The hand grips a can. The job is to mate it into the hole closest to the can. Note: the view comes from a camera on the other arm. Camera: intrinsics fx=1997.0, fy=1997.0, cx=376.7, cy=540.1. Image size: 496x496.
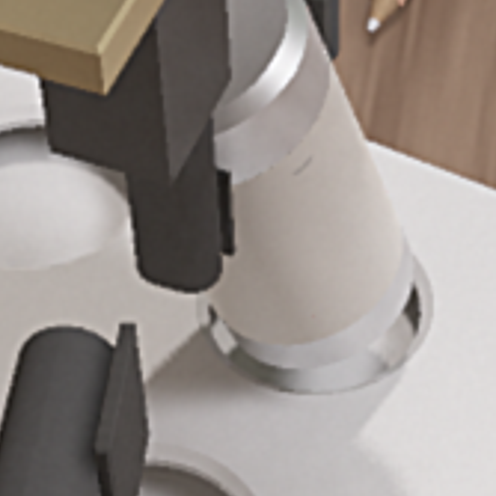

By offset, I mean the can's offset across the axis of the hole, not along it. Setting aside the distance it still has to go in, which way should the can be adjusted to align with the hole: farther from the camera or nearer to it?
Farther
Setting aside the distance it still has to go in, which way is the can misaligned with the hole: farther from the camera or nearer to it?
Nearer
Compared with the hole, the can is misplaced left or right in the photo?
Right
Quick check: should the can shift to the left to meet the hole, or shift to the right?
It should shift to the left.
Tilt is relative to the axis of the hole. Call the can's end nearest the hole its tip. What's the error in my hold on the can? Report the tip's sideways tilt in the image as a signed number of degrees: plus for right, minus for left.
16°
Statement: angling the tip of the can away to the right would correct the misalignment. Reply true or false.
false
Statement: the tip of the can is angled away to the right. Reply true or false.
true
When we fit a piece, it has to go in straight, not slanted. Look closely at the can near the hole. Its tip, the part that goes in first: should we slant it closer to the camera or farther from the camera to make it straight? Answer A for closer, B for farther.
A
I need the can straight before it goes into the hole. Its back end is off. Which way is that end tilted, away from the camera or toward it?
Toward the camera.
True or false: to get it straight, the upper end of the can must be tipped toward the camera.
False
